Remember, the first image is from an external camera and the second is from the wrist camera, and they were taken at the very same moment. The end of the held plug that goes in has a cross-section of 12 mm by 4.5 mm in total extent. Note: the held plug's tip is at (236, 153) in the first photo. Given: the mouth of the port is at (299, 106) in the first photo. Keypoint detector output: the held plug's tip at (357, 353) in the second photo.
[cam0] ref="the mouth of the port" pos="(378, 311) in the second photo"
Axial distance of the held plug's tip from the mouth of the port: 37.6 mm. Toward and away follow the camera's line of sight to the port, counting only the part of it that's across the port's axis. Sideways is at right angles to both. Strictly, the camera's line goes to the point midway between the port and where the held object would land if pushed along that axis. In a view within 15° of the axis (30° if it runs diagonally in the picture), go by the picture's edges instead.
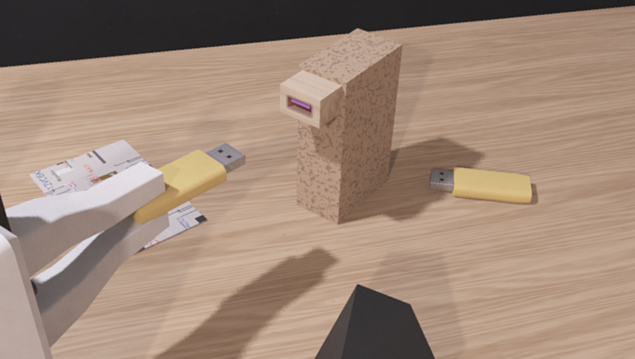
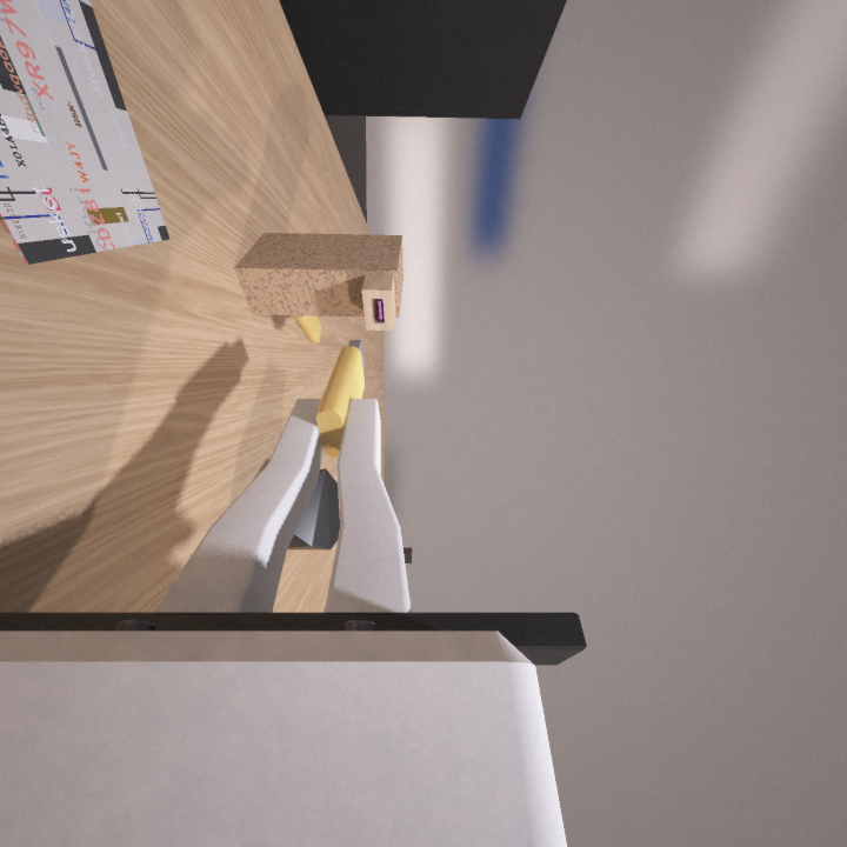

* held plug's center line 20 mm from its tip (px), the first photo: (195, 173)
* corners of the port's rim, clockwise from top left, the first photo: (287, 96), (311, 106), (311, 116), (287, 106)
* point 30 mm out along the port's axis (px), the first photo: (253, 137)
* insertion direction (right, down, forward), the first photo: [0.59, -0.48, 0.65]
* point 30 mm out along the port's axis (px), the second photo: (371, 348)
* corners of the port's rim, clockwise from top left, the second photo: (371, 298), (382, 298), (384, 323), (374, 322)
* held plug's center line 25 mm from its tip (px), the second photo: (347, 387)
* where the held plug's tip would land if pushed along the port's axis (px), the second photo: (368, 305)
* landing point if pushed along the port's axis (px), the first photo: (294, 113)
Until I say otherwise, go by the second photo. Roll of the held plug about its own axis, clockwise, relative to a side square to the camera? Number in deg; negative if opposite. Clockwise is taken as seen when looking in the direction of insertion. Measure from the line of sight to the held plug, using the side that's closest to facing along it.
-22
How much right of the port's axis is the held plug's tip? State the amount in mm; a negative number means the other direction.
-5
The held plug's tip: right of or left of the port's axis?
left
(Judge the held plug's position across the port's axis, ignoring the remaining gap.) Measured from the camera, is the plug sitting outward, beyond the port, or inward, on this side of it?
Inward
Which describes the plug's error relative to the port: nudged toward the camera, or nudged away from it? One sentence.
It's nudged toward the camera.
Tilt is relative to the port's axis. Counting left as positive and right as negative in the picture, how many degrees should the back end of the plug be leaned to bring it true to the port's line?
-2°
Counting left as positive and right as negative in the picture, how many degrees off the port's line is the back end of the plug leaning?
2°
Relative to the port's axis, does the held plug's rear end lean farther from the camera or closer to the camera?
closer
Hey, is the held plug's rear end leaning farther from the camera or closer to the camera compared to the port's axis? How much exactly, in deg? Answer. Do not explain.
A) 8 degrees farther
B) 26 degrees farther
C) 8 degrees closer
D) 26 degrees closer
C
